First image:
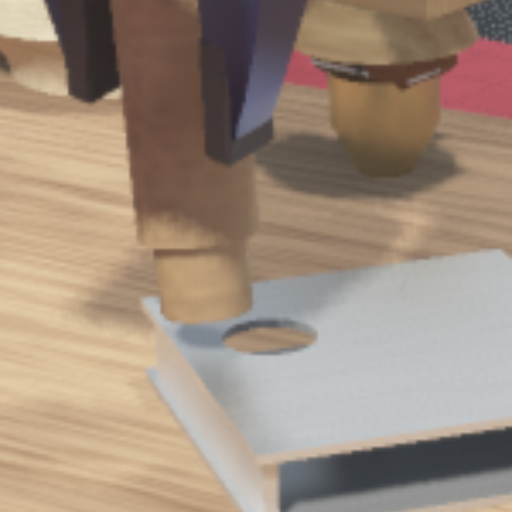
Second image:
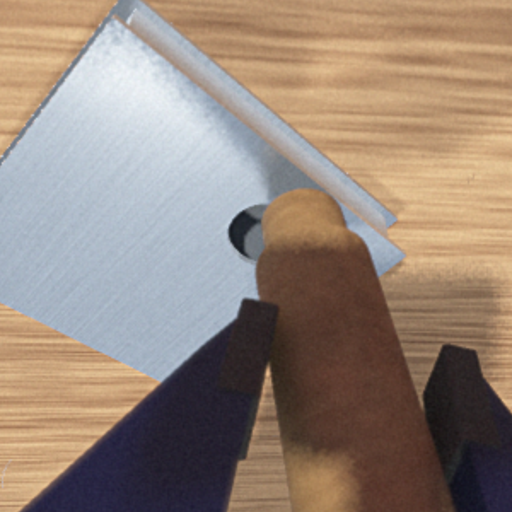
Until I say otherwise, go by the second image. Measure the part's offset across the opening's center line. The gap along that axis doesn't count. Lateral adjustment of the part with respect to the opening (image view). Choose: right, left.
Left
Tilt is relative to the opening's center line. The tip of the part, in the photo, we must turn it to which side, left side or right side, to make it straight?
right
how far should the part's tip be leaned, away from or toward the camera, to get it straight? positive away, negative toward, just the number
+5°
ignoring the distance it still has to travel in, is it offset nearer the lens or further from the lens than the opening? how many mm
nearer the lens, 11 mm
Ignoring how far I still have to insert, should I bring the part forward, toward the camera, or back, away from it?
I should bring it back.
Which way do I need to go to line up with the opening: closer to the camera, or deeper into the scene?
Deeper into the scene.
